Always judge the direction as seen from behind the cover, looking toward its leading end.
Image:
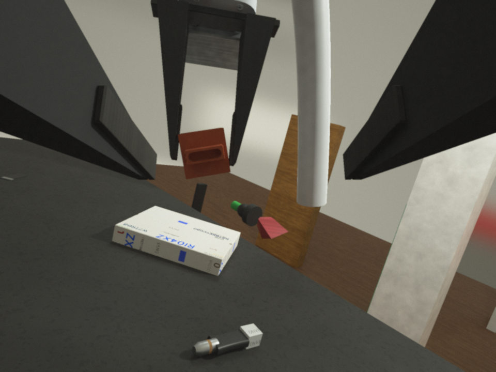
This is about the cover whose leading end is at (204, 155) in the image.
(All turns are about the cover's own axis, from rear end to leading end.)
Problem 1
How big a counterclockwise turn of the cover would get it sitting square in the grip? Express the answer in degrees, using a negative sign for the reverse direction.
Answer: 15
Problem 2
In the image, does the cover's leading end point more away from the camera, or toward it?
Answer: toward
